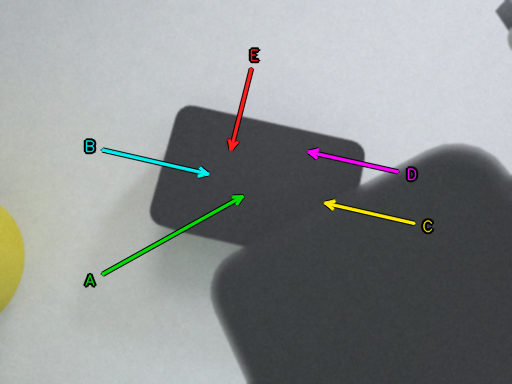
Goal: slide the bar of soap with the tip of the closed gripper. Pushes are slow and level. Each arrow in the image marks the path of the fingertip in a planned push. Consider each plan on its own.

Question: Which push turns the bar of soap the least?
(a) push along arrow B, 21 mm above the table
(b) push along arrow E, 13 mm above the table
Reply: (a)

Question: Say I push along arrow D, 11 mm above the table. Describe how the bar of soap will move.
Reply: It slides, and turns counterclockwise by about 15° (seen from above).
